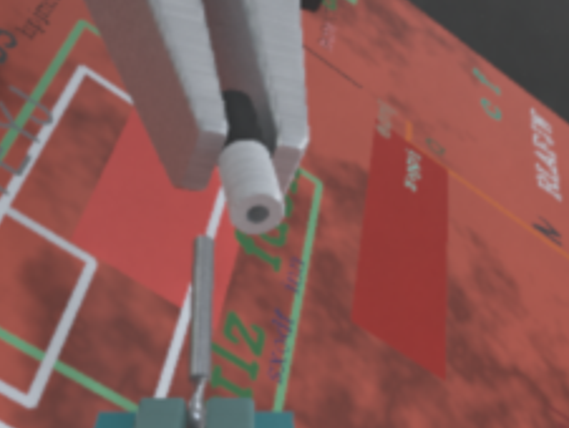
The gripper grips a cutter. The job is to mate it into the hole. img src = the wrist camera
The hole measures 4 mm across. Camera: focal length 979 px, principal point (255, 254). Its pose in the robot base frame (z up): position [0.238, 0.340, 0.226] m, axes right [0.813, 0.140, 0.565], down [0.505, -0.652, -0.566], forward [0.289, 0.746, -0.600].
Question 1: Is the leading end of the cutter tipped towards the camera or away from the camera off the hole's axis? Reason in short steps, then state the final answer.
If it were straight, the cutter would be seen about 42° from end-on
It's seen about 55° from end-on
Its tail end leans 55 - 42 = 13° away from the camera, so its leading end points towards the camera
So: Towards
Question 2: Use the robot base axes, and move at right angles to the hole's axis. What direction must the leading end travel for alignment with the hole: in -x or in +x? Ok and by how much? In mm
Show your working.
Move right ≈ 9.4 mm, along [0.68, 0.30, 0.67]
Move away from the camera ≈ 5.6 mm, along [0.68, 0.07, -0.73]
x: 9.4 × 0.68 + 5.6 × 0.68 = 10.2 mm
So: +x, 10.2 mm
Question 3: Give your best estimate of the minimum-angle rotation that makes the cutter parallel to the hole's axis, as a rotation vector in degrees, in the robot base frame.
[-16, -4, 0]
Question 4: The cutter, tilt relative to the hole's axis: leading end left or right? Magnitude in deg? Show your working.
Leading end at (203, 239)
30 mm back along its center line: (197, 416)
If it were straight, that would be at (233, 386)
The difference has a component of 44.1 px left
At about 7.31 px/mm, that's 44.1 / 7.31 = 6.0 mm
Its tail end leans asin(6.0 / 30) = 12° that way, so its leading end points right
So: Right, 12 degrees
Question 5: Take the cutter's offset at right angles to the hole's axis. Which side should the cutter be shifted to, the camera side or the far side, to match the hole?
The far side, 5.6 mm.
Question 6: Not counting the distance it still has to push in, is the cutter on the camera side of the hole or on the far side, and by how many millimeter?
On the camera side, 5.6 mm.
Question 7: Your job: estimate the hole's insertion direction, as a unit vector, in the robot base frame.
[-0.27, 0.95, -0.15]
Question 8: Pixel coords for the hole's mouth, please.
(257, 214)
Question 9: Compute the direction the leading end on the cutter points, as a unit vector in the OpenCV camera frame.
[0.00, -0.83, 0.56]
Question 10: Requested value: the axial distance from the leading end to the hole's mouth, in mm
9.4 mm
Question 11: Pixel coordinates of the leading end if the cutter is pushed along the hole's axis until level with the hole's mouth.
(196, 202)
